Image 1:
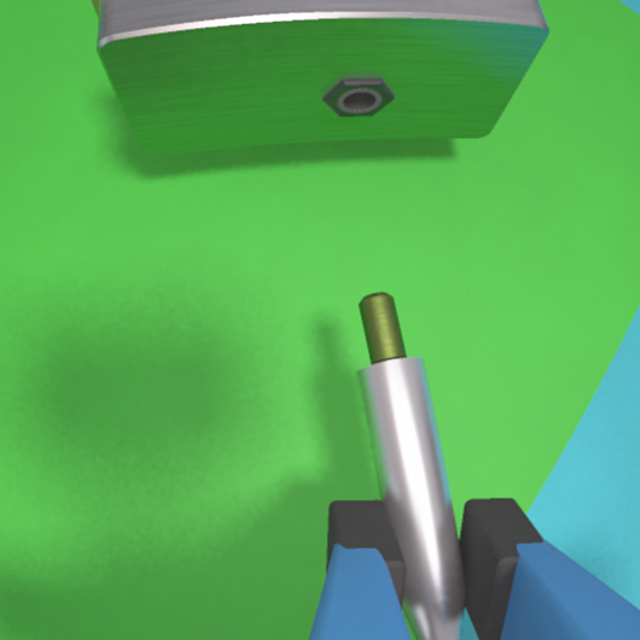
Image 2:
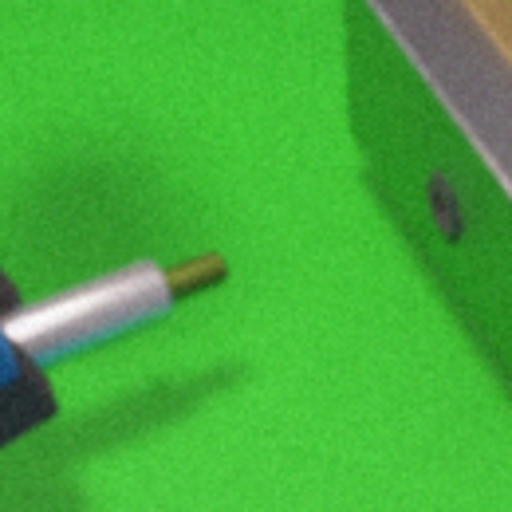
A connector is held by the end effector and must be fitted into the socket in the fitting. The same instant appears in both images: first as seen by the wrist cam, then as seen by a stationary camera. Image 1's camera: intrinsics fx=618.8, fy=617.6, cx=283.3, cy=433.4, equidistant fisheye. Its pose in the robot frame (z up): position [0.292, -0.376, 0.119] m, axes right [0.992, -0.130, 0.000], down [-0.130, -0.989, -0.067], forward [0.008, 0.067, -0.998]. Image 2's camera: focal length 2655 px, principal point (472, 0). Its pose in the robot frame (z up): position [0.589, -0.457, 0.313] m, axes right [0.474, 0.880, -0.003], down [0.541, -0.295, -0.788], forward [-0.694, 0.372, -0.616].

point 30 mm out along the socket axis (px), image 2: (264, 266)
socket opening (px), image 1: (359, 101)
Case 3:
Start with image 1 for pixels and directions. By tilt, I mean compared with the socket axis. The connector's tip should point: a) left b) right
b
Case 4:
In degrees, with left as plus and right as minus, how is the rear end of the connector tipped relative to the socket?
-5°
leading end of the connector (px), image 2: (222, 265)
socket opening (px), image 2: (440, 208)
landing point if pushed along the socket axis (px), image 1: (346, 98)
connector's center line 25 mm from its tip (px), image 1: (408, 459)
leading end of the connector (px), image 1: (374, 296)
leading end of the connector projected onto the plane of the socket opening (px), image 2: (434, 195)
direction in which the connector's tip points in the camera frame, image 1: [-0.18, -0.98, 0.08]
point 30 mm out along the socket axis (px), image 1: (384, 260)
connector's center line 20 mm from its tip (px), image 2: (103, 312)
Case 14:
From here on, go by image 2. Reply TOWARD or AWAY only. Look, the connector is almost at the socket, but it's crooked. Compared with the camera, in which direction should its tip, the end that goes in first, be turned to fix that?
TOWARD
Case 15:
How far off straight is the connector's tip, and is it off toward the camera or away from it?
4°, away from the camera
